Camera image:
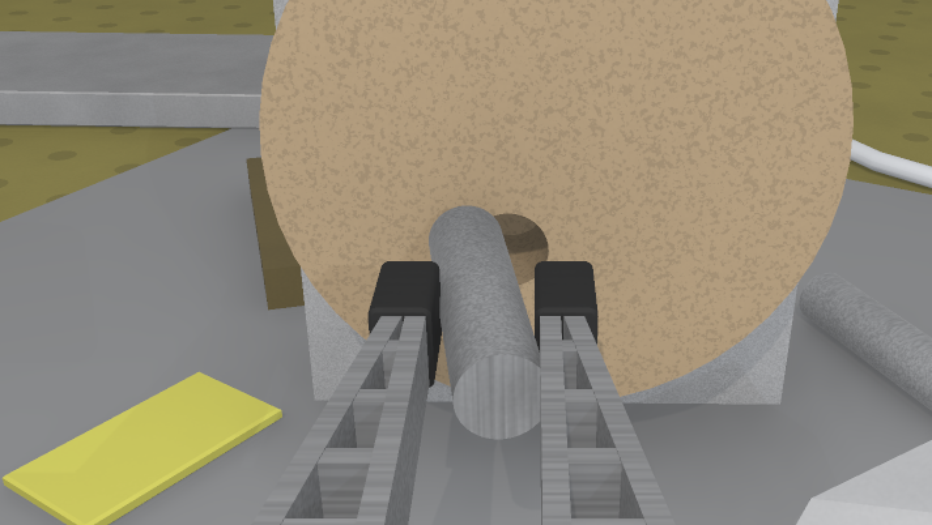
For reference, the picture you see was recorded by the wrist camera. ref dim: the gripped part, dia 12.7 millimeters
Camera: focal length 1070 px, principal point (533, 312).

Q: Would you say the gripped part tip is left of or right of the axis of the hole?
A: Left
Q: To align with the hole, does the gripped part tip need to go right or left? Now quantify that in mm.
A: 7.5 mm right
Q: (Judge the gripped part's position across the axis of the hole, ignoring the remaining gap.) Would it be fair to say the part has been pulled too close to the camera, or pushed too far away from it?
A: pulled
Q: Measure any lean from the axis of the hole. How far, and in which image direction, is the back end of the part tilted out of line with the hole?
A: 8° to the right
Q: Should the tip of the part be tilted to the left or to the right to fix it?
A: The tip should be tilted to the right.
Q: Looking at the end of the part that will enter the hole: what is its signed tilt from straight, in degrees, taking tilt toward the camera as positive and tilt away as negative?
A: -2°
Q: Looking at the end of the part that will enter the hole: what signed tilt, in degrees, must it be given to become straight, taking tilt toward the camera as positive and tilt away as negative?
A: 2°
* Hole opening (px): (508, 250)
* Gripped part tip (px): (465, 240)
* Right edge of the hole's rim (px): (548, 254)
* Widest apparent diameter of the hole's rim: 80 px
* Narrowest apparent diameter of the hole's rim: 72 px
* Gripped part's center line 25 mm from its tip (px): (480, 305)
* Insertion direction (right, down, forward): [0.00, -0.48, 0.88]
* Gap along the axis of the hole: 2.5 mm
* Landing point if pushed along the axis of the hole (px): (466, 234)
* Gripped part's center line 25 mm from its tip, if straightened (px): (456, 309)
